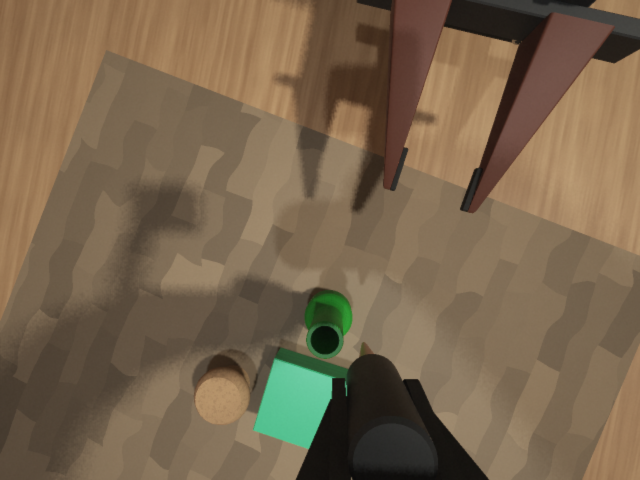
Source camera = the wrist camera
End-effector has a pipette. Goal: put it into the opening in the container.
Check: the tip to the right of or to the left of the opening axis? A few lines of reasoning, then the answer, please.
Tip at (363, 344), opening at (324, 340)
Gap along the axis ≈ 0.2 mm
Pushed straight in, it lands at (363, 344)
Its miss has a component of 38.7 px to the right
Scale that way ≈ 2.11 px/mm
Offset = 38.7 / 2.11 = 18.3 mm
Answer: right
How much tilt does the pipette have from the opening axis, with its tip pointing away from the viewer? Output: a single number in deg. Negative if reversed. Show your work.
If it were straight, the pipette would be seen about 17° from end-on
It's seen about 15° from end-on
Its tail end leans 17 - 15 = 2° toward the viewer, so its tip points away from the viewer
Answer: 2
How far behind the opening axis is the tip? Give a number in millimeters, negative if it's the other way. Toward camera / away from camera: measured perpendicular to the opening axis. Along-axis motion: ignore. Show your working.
Tip at (363, 344), opening at (324, 340)
Gap along the axis ≈ 0.2 mm
Pushed straight in, it lands at (363, 344)
Its miss has a component of 6.1 px away from the viewer
Scale that way ≈ 2.11 px/mm
Offset = 6.1 / 2.11 = 2.9 mm
Answer: 2.9
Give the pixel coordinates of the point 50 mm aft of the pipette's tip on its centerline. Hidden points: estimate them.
(374, 386)
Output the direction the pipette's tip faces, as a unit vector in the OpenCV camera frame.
[0.07, 0.04, 1.00]
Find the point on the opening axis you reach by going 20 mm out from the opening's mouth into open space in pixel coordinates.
(322, 353)
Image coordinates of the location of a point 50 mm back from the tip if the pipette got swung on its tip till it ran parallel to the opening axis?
(376, 391)
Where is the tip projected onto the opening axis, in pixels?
(324, 340)
